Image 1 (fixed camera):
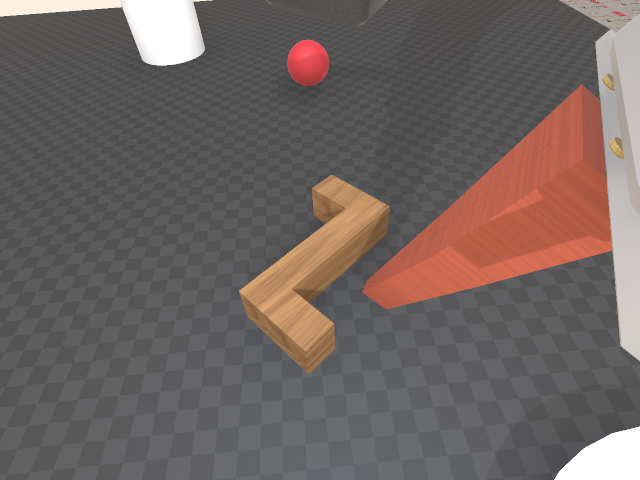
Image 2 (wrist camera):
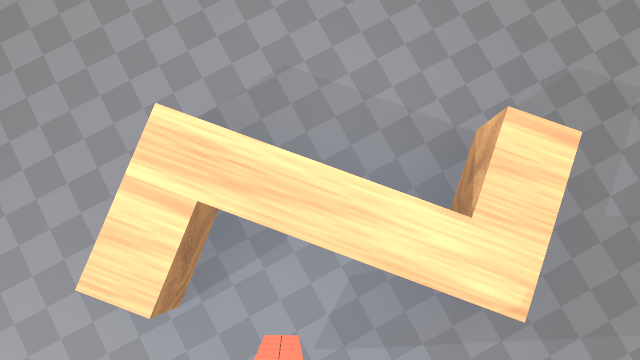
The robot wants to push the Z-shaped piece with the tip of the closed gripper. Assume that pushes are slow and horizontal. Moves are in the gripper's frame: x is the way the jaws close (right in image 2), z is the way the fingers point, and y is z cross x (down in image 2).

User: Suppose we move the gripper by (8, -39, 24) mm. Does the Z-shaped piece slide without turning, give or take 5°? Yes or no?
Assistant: No

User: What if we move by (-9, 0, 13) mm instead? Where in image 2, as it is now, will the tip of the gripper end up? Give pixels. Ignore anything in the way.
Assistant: (254, 319)

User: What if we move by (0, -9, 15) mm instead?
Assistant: (286, 286)

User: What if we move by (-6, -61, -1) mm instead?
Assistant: (247, 115)
